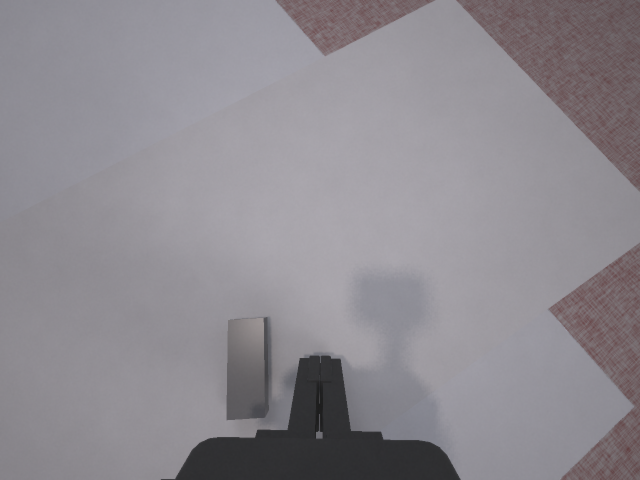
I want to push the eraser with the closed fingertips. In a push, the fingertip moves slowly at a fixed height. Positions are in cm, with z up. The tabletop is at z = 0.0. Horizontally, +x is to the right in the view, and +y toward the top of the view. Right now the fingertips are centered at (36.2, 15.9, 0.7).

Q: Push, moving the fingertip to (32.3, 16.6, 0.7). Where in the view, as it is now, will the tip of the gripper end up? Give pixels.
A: (253, 364)

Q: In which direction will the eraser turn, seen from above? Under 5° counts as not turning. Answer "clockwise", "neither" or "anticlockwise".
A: neither

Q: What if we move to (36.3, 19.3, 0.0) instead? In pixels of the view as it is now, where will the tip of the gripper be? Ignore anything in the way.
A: (321, 317)
